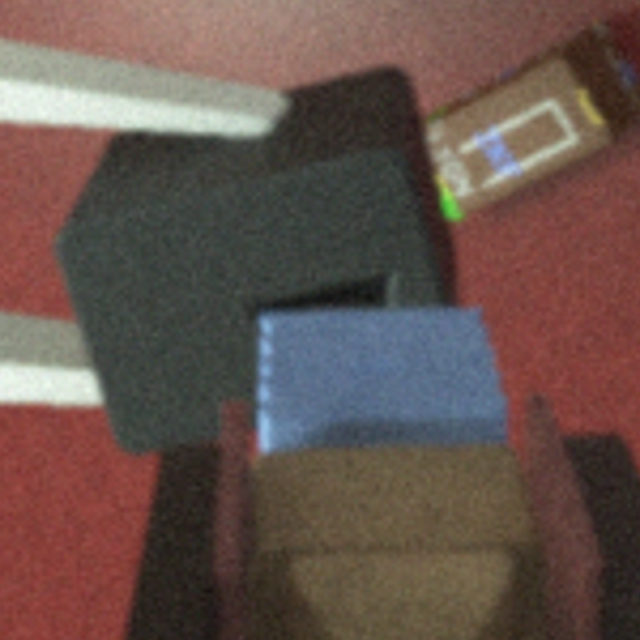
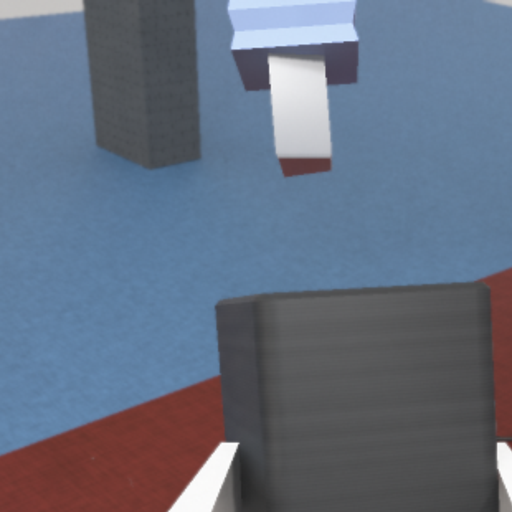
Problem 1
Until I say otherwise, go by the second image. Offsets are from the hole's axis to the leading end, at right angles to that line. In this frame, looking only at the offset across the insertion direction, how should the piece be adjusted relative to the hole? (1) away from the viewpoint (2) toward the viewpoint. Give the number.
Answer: 2
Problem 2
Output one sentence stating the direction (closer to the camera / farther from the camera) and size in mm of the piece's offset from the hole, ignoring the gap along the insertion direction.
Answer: The piece is 5 mm farther from the camera.
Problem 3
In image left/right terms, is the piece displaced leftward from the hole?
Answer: Yes
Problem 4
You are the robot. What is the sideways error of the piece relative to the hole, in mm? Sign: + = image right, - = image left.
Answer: -5 mm
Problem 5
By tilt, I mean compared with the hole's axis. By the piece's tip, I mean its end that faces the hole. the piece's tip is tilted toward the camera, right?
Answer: yes
